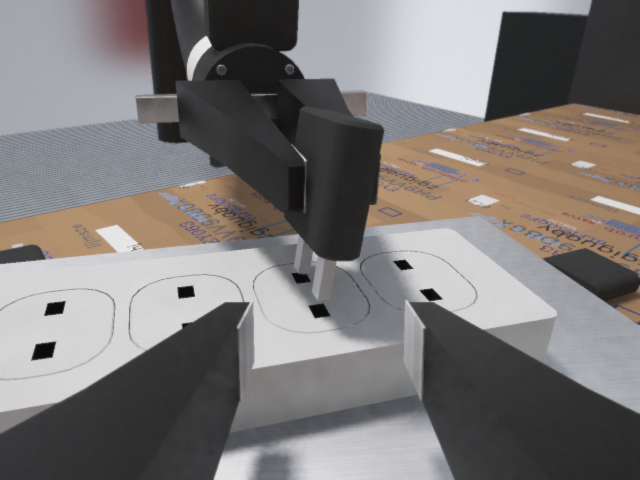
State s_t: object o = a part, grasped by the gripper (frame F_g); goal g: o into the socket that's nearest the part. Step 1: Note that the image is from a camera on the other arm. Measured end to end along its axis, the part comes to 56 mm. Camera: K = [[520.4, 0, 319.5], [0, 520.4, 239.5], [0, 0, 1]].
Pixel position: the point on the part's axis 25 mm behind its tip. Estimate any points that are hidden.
(322, 212)
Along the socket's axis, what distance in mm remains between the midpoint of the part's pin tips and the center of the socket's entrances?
3.8 mm
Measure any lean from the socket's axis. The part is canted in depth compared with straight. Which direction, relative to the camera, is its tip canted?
Toward the camera
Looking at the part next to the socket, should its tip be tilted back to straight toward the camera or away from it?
Its tip should be tilted back away from the camera.
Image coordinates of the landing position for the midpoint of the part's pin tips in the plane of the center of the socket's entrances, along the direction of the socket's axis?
(309, 293)
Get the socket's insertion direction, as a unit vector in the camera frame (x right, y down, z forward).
[-0.03, 0.90, 0.43]
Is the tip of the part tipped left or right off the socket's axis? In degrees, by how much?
8° left
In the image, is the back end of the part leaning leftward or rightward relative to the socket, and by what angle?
Rightward, 8°
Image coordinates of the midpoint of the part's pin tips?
(310, 283)
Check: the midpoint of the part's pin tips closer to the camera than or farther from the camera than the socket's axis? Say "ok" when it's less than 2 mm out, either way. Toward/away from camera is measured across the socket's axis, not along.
ok
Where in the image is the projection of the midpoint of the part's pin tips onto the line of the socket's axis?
(309, 283)
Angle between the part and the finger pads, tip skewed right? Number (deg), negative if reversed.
-10
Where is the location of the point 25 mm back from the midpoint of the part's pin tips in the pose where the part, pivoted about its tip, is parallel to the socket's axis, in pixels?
(312, 215)
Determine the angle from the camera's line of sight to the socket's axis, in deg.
58
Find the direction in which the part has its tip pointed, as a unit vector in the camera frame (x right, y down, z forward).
[-0.16, 0.95, 0.28]
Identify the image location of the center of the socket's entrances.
(309, 293)
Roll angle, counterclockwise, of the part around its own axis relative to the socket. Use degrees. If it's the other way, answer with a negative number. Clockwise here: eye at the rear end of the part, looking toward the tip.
0
